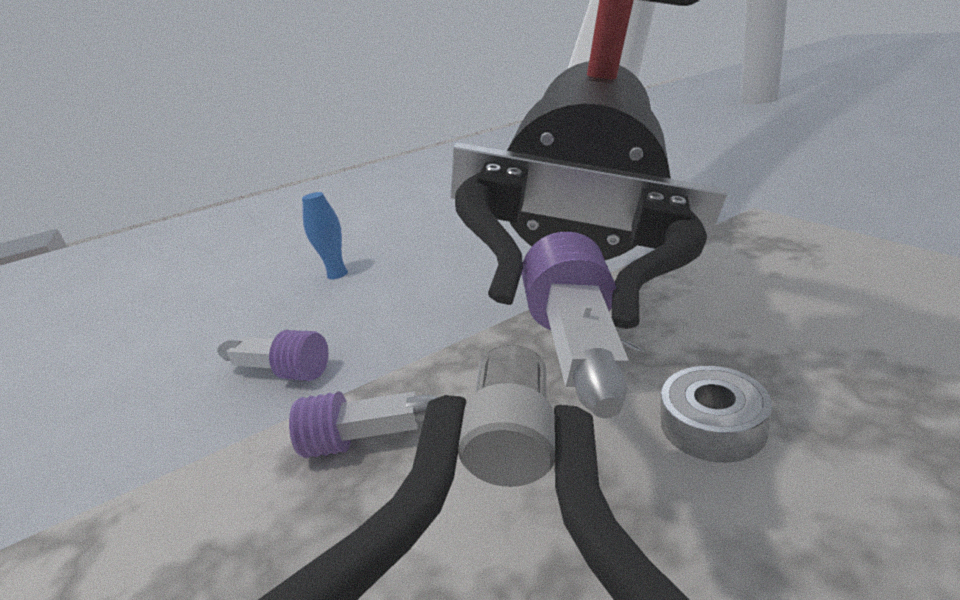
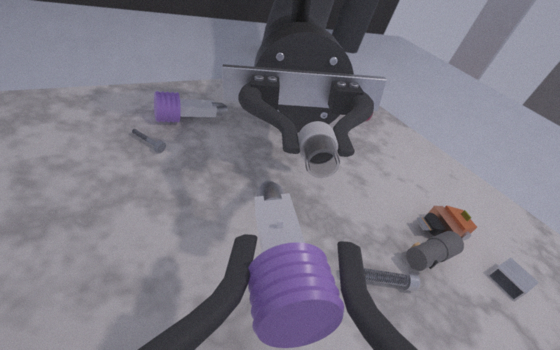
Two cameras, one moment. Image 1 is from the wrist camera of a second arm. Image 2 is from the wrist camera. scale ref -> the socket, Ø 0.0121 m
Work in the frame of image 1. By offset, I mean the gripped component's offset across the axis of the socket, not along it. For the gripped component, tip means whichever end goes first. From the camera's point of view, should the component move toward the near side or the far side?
Toward the near side.

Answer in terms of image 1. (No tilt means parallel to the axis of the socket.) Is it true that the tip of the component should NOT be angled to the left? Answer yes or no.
no

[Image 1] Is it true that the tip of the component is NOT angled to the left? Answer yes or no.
yes

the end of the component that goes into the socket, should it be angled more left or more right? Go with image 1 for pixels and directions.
left

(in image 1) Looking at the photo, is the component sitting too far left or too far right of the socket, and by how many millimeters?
Too far right, 21 mm

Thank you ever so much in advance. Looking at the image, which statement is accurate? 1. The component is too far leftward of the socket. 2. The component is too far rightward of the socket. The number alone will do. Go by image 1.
2

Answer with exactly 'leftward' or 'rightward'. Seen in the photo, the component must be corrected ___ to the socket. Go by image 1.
leftward
